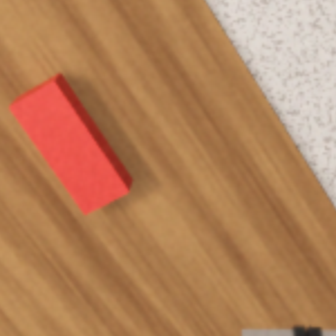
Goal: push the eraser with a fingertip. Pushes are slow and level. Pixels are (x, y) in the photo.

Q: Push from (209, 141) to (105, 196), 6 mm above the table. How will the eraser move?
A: It slides, and turns clockwise by about 30° (seen from above).
